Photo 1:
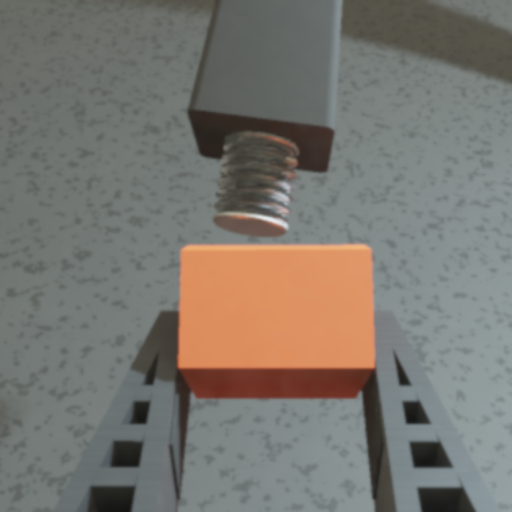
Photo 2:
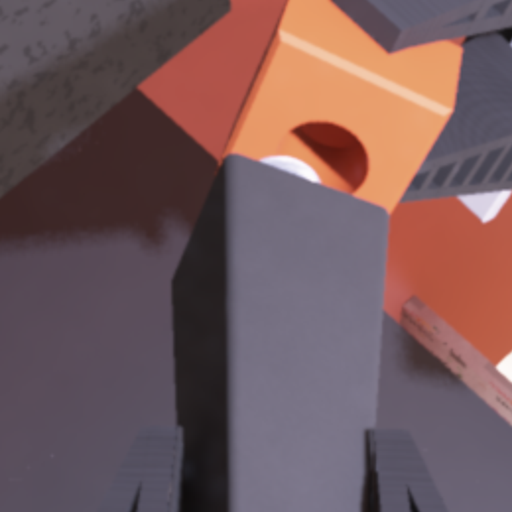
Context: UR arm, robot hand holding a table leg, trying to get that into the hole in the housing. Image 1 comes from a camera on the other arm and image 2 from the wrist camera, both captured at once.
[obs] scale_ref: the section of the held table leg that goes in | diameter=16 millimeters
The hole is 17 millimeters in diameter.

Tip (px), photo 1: (249, 227)
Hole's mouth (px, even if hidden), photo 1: (259, 271)
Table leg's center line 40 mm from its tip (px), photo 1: (277, 40)
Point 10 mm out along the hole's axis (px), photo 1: (259, 222)
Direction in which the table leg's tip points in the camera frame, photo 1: [-0.14, 0.98, -0.10]
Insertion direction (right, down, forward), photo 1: [0.00, 0.97, -0.23]
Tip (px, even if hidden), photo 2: (278, 194)
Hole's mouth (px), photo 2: (322, 162)
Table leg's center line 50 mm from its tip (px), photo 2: (275, 376)
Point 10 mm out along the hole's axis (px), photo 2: (313, 194)
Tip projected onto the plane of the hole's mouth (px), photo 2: (289, 157)
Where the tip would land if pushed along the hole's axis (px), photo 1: (249, 280)
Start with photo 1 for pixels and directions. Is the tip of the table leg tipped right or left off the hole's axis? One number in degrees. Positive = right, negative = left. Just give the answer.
-8
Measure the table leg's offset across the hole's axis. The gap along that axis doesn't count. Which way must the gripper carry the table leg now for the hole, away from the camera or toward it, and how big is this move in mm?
Toward the camera, 6 mm.
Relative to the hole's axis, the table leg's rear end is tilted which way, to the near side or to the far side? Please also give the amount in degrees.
Near side, 7 degrees
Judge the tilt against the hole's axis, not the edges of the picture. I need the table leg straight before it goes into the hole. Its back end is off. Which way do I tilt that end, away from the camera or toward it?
Away from the camera.
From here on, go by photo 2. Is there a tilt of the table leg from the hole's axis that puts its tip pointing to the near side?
No
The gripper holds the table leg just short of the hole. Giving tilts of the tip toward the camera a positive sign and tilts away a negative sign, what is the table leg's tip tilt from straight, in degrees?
-7°
